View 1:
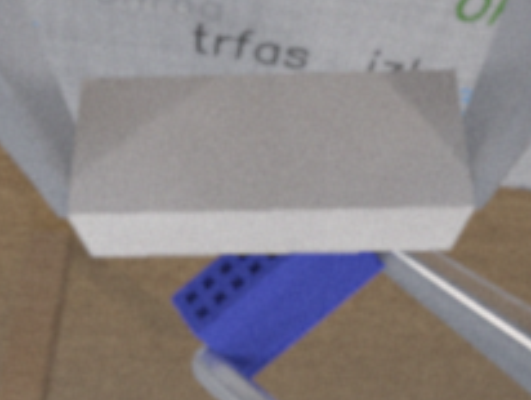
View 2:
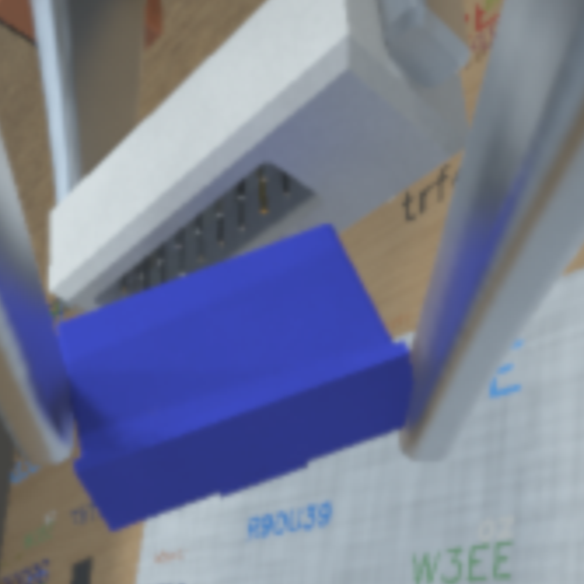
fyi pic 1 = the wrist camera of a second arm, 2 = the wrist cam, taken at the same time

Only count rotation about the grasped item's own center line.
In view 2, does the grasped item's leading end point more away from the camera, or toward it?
Away
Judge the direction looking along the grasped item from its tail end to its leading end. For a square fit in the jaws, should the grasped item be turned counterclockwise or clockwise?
Clockwise
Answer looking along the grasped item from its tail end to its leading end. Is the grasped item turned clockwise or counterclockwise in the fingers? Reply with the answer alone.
Counterclockwise
